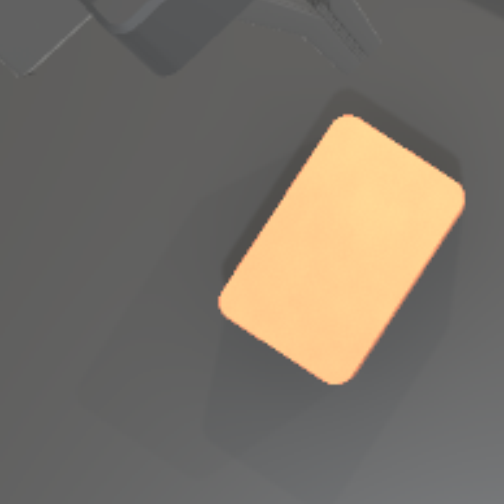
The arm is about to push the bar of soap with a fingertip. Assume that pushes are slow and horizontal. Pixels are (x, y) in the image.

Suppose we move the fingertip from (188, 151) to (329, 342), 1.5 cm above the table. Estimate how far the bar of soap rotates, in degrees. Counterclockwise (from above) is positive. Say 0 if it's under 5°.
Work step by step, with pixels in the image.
In the image, it goes mostly down.
The center of mass is at (344, 250).
The push's line passes left of the center of mass.
Pushing down, left of the center of mass, turns it counterclockwise.
Answer: 47
